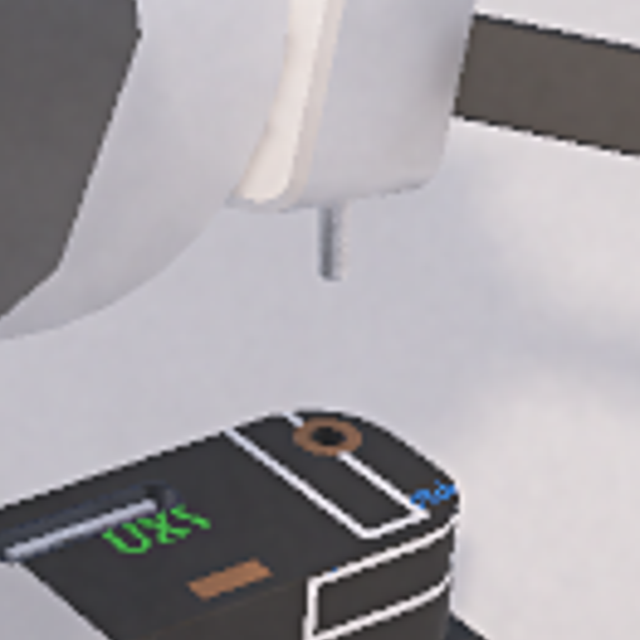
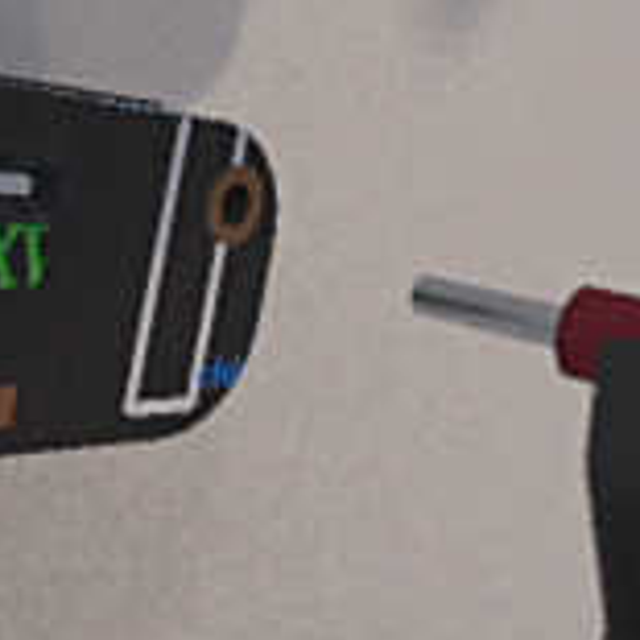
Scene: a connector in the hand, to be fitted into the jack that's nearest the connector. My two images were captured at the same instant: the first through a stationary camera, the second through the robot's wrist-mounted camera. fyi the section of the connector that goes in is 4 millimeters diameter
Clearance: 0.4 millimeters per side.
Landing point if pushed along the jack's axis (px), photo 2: (198, 243)
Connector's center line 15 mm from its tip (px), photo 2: (551, 325)
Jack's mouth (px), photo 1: (327, 437)
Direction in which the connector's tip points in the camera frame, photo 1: [0.02, 0.85, 0.53]
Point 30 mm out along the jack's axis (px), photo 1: (342, 234)
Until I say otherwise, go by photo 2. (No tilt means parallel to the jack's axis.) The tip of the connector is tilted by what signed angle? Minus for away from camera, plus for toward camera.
-3°
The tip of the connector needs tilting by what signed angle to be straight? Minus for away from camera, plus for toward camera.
+3°
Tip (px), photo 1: (333, 276)
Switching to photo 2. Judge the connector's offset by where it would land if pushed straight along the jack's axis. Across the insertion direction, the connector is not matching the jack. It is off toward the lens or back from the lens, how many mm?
Toward the lens, 4 mm.
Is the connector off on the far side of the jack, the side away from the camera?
No
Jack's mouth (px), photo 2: (235, 204)
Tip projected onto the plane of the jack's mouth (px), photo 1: (319, 462)
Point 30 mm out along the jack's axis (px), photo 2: (474, 256)
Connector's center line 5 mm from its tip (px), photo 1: (333, 241)
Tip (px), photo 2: (418, 294)
